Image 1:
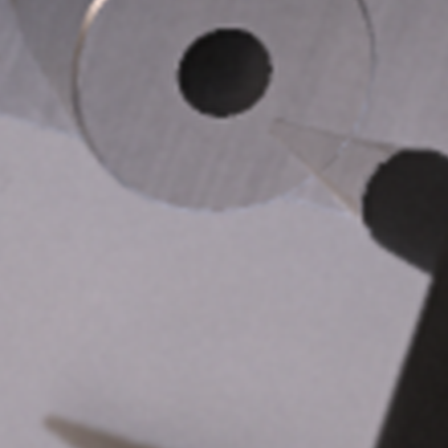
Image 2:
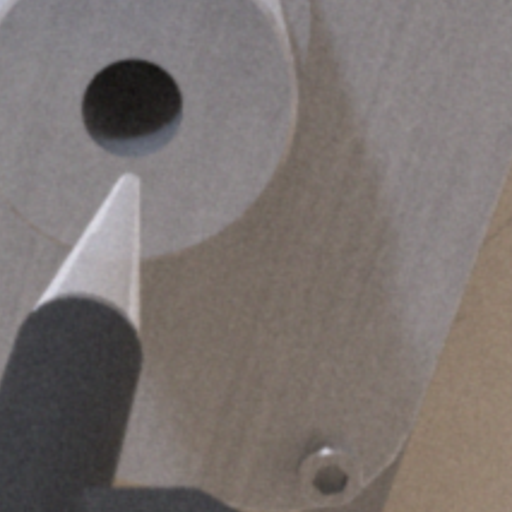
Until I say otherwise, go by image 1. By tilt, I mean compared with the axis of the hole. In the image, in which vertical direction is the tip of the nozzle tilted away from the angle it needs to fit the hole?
Down
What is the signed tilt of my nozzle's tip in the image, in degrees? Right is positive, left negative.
-7°
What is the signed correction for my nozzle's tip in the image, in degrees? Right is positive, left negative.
7°
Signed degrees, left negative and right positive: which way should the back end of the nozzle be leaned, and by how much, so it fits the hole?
-7°
